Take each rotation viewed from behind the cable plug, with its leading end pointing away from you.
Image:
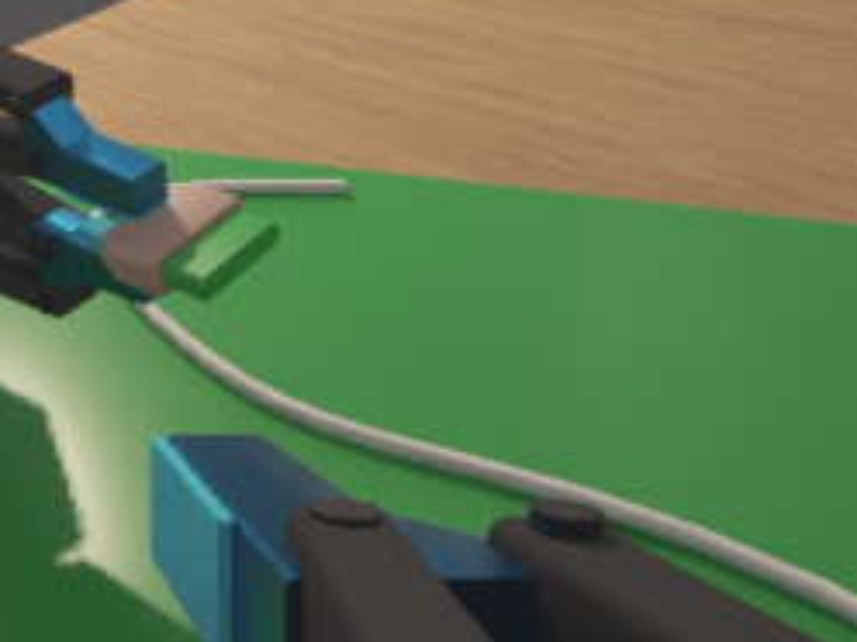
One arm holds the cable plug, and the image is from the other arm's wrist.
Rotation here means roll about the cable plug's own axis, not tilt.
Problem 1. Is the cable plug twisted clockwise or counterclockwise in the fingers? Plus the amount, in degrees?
clockwise, 4°
